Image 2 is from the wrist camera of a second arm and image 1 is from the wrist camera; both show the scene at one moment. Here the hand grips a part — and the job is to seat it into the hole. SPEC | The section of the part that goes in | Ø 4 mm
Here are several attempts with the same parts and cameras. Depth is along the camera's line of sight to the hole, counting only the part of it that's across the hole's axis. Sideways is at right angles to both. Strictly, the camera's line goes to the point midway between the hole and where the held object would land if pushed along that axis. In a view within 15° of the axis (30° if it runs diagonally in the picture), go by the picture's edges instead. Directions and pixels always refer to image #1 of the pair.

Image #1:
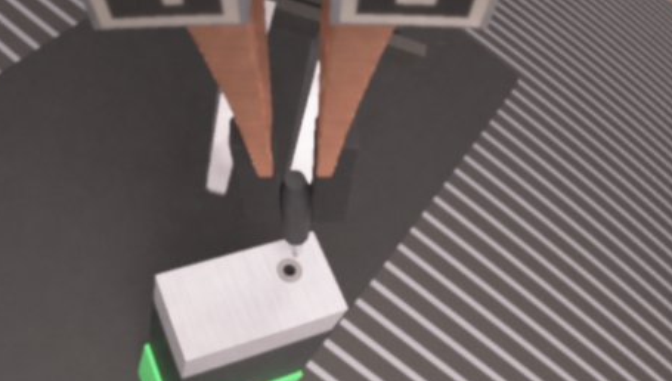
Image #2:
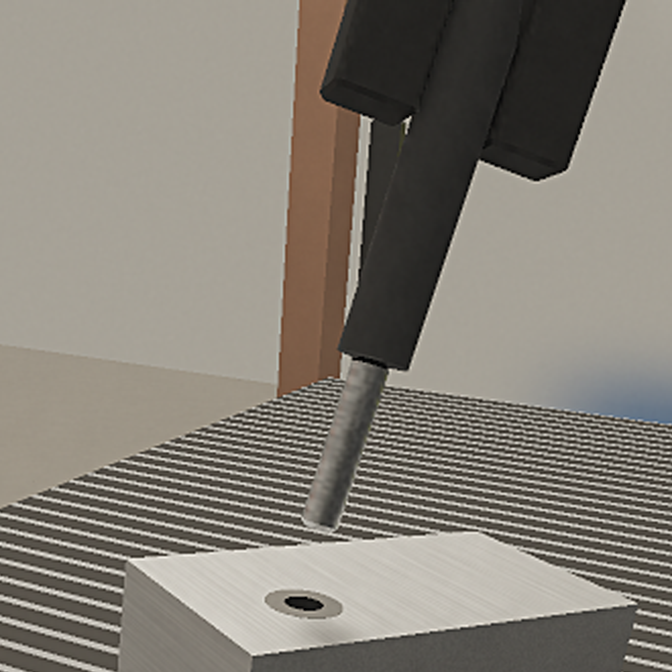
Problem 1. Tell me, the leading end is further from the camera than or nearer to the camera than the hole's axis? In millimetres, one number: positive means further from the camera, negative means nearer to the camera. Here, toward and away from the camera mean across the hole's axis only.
2

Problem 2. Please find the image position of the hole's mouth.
(289, 270)

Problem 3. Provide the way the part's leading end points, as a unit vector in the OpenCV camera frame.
[0.00, 0.35, 0.94]

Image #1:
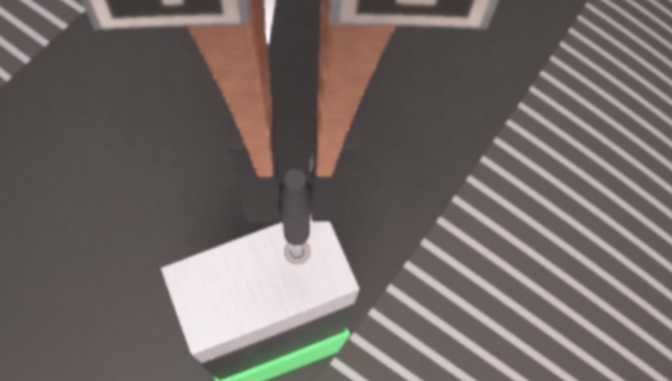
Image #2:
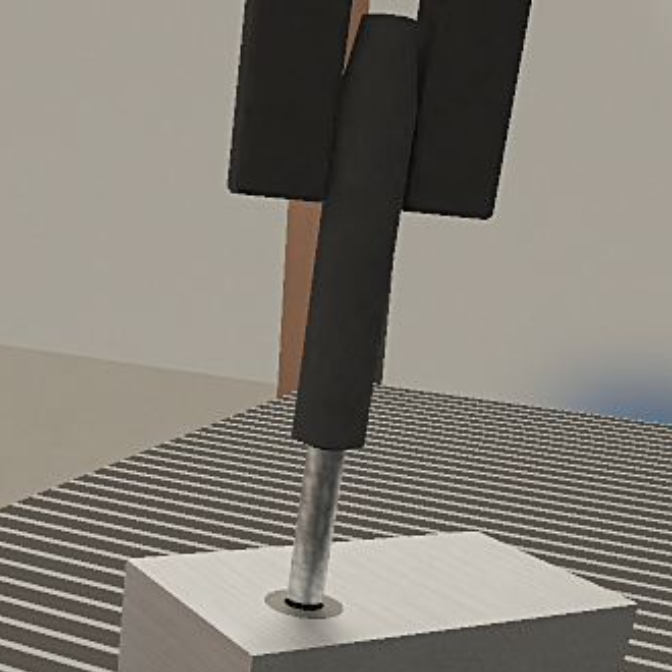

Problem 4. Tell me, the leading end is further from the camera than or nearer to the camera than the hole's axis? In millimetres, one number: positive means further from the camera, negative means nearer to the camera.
0

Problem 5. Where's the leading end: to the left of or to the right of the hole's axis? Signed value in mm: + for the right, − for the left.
0

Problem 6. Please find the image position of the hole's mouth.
(297, 251)

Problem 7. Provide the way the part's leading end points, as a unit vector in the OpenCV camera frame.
[0.01, 0.35, 0.94]

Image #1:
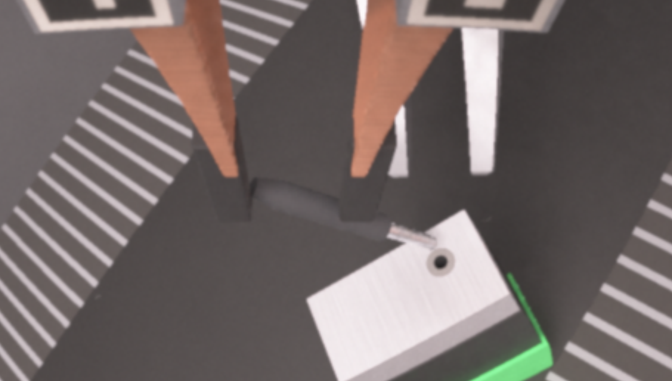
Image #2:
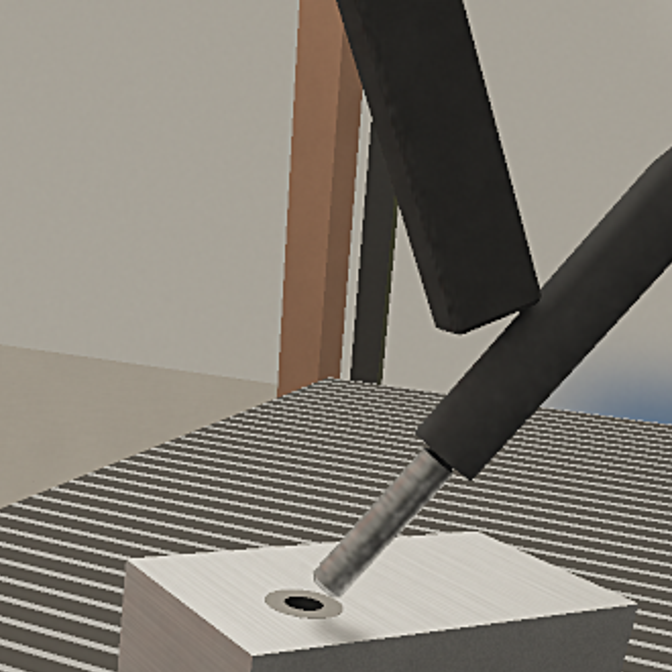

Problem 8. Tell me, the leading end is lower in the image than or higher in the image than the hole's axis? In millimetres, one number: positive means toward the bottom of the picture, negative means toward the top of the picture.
-5

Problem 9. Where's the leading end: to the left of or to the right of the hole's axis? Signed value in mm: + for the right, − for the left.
-1

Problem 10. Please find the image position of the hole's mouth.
(440, 262)

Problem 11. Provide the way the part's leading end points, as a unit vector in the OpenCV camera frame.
[0.86, 0.27, 0.43]

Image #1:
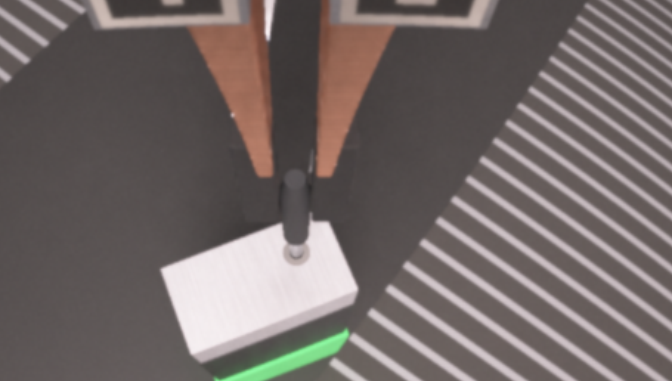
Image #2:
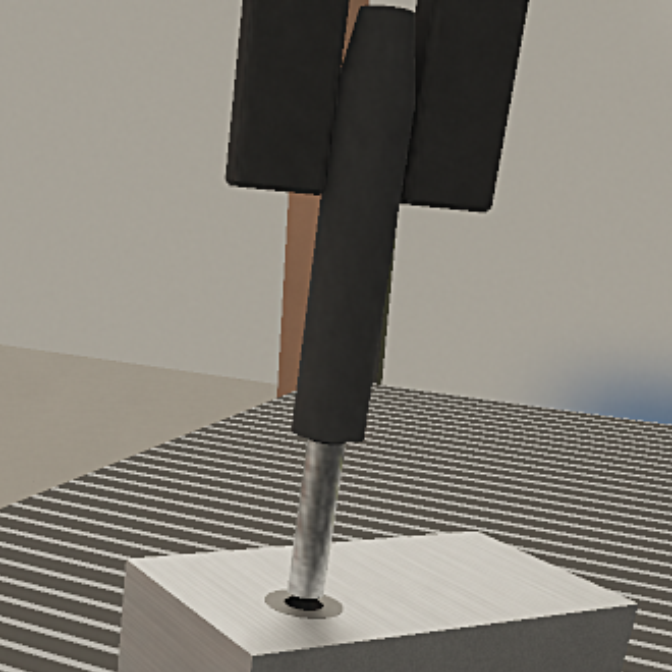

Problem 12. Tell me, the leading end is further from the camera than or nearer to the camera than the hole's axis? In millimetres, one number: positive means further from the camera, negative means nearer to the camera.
0

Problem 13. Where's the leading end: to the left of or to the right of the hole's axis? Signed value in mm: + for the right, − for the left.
0

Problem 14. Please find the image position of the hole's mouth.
(296, 252)

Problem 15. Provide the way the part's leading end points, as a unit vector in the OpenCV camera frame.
[0.00, 0.35, 0.94]

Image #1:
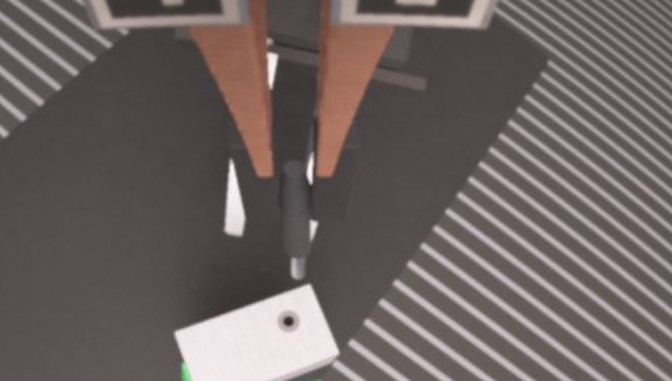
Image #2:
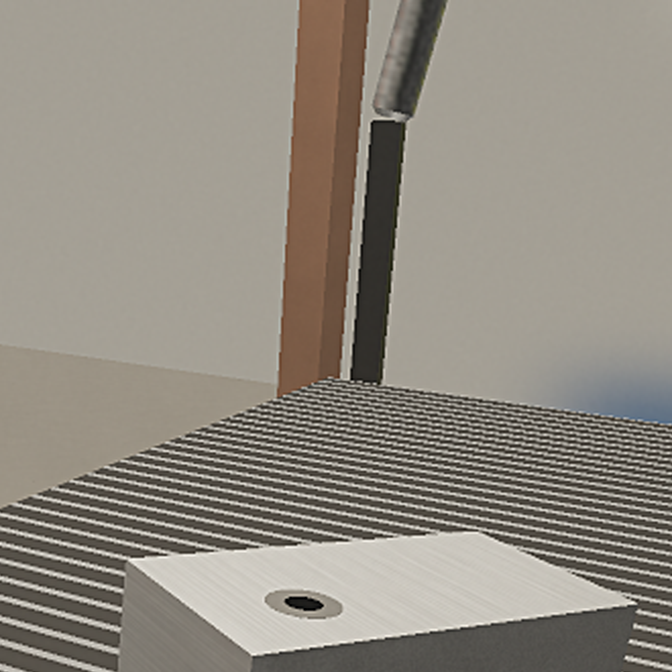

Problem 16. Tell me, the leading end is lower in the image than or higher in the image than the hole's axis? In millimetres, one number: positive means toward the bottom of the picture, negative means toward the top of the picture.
-3

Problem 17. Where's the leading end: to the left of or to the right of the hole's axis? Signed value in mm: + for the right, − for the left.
-1

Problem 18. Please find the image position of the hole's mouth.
(288, 321)

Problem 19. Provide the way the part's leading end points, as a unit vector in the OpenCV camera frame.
[0.02, 0.51, 0.86]
